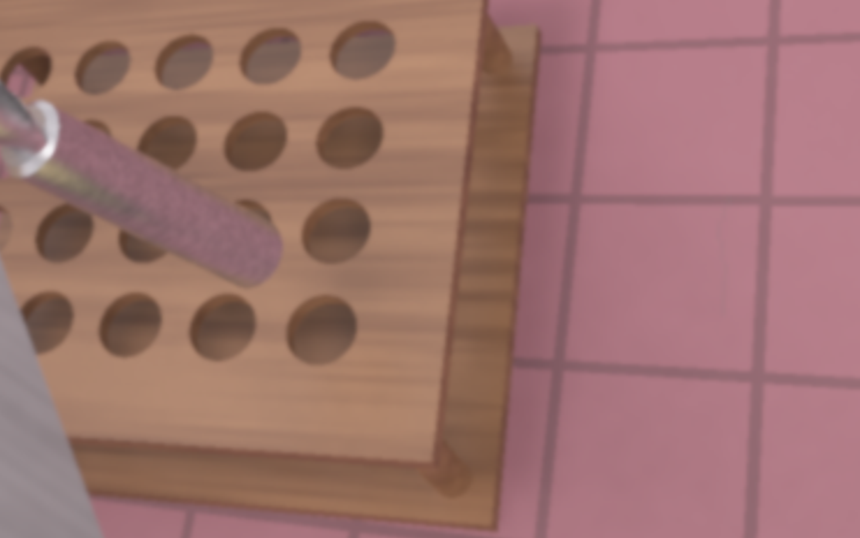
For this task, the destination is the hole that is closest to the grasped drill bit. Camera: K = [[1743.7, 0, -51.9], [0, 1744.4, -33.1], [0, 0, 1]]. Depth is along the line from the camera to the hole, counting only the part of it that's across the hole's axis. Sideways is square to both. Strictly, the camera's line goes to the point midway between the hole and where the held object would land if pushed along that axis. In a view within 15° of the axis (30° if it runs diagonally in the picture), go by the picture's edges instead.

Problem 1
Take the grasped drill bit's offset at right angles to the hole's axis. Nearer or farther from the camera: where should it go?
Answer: nearer
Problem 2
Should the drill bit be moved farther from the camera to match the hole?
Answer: No
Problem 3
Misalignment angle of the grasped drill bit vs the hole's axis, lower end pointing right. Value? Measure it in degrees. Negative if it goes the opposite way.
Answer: +14
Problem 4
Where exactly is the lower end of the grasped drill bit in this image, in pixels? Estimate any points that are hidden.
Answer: (257, 255)
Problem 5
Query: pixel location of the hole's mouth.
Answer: (321, 329)
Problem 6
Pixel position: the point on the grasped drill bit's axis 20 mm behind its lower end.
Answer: (148, 199)
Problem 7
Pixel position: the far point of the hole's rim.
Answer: (298, 305)
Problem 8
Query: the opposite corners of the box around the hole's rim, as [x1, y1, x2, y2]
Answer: [285, 295, 357, 365]
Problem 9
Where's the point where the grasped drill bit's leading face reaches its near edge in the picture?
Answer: (272, 272)
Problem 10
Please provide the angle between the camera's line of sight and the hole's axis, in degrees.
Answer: 32
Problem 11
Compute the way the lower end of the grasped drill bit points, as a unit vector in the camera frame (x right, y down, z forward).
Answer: [0.71, 0.41, 0.57]
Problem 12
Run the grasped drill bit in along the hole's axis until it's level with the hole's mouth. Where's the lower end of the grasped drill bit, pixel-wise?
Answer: (315, 318)
